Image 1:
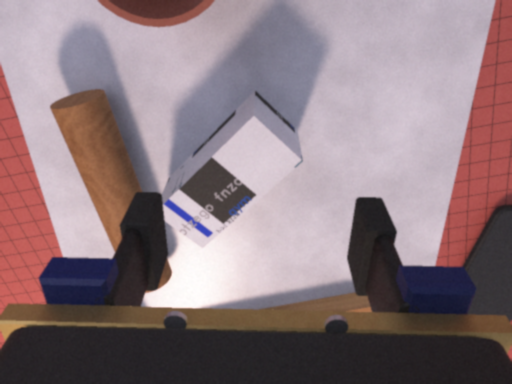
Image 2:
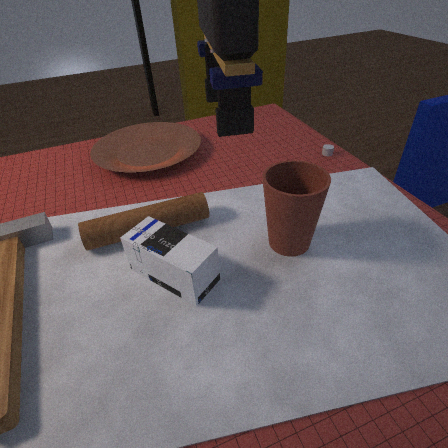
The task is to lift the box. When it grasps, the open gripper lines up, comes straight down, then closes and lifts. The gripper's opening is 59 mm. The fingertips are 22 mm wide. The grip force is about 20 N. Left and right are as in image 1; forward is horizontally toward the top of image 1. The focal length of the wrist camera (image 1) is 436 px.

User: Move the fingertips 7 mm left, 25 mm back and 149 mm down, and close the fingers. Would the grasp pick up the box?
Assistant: No.

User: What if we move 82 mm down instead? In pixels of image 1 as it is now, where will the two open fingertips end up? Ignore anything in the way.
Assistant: (198, 128) and (321, 130)

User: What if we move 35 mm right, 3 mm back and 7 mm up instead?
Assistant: (275, 248) and (467, 252)
